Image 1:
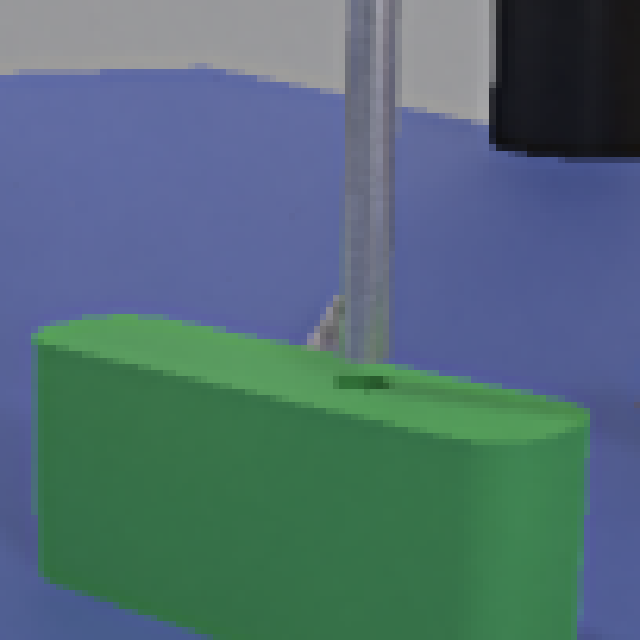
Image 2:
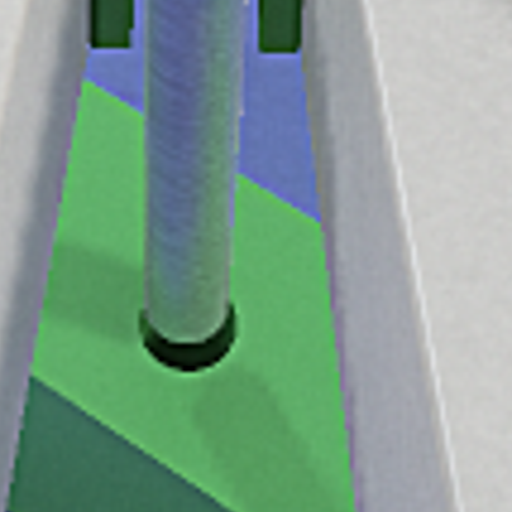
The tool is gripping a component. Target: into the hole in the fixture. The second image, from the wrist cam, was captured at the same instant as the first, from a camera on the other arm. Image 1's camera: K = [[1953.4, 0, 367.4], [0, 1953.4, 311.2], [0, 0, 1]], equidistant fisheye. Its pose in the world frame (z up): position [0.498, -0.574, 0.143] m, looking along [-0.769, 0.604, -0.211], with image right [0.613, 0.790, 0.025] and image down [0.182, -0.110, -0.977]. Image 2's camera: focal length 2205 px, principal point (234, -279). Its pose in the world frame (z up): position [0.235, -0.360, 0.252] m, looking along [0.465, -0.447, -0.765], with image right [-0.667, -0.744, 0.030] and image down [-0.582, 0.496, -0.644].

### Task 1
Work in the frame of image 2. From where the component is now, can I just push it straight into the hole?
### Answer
Yes. It's lined up and straight, so slide it straight in.
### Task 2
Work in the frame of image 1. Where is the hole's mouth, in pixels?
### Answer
(363, 382)
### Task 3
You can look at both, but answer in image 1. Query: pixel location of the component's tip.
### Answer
(365, 357)
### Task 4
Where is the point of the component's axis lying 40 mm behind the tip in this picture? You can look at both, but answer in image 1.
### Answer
(372, 63)
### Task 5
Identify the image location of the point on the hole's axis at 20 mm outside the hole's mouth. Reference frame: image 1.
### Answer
(366, 238)
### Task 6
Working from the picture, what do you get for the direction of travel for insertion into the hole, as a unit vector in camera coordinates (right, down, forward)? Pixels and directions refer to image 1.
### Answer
[-0.02, 0.98, 0.21]
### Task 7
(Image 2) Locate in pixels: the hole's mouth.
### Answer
(188, 324)
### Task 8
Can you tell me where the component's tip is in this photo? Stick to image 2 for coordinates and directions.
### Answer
(186, 303)
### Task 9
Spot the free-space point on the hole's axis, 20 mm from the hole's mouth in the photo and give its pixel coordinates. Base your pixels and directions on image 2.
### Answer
(191, 210)
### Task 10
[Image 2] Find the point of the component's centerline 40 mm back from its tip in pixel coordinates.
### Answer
(194, 45)
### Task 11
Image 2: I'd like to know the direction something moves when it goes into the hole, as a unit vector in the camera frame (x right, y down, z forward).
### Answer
[-0.03, 0.64, 0.76]
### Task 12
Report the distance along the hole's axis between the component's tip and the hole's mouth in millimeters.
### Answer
4 mm
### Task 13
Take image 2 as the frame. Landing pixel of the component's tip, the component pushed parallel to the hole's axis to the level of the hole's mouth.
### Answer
(185, 322)
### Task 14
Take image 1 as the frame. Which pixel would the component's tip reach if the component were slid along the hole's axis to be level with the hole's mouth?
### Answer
(364, 383)
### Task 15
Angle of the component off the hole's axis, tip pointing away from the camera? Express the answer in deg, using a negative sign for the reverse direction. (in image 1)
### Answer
0
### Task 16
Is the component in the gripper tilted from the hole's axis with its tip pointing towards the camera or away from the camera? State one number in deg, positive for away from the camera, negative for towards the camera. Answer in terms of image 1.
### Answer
0
